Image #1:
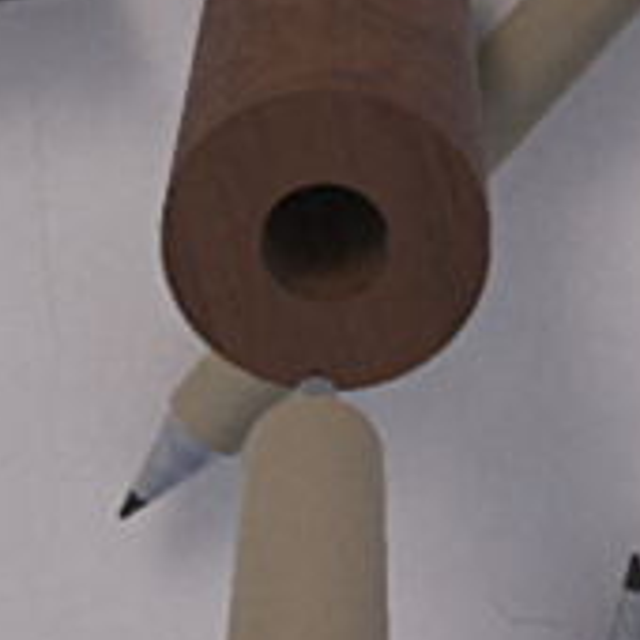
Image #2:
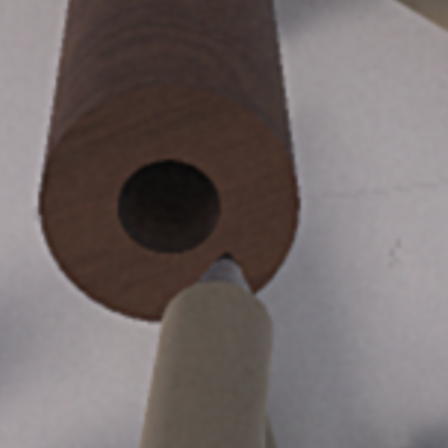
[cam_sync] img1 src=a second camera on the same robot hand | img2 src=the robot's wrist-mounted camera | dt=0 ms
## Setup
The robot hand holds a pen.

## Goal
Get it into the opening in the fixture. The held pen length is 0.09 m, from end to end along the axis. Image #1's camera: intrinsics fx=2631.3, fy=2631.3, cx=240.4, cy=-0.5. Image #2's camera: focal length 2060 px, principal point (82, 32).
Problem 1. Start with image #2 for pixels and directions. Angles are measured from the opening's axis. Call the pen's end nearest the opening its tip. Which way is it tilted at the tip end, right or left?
right
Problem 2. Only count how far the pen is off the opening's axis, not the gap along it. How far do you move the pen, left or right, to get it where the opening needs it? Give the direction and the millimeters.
4.4 mm left
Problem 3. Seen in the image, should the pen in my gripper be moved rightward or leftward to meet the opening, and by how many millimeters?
Leftward, 4.4 mm
